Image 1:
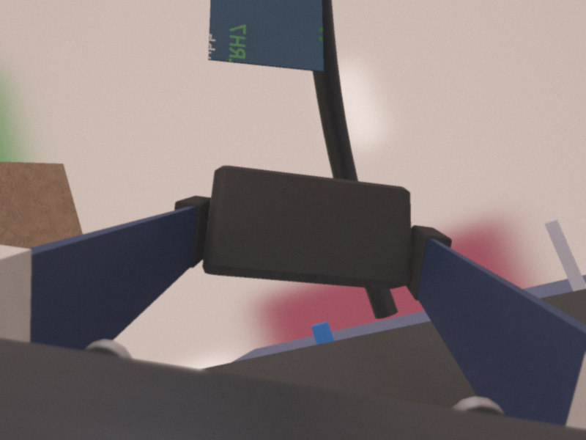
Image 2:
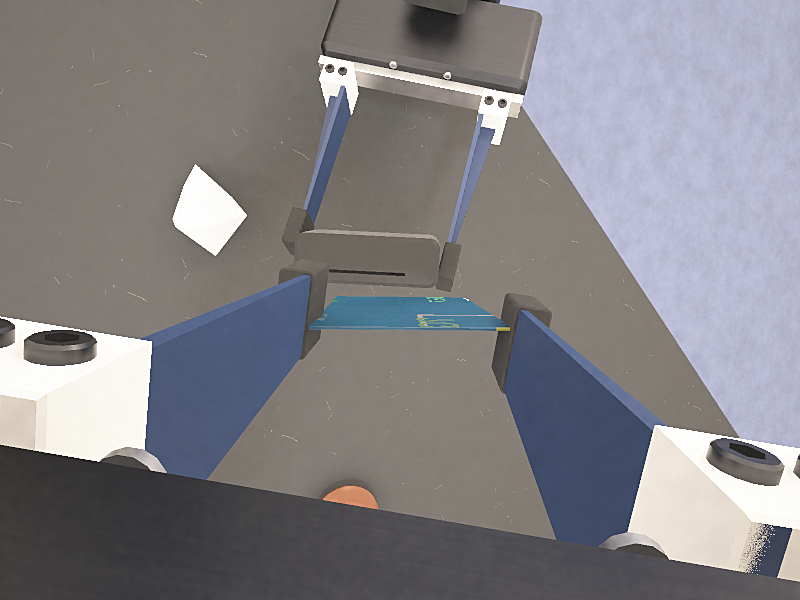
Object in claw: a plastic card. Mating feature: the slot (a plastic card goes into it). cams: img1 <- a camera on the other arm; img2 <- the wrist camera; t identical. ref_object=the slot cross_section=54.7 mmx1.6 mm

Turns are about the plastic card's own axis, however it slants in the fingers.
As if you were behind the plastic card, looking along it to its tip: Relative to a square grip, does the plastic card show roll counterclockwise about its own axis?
yes
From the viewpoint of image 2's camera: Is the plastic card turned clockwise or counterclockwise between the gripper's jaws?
counterclockwise
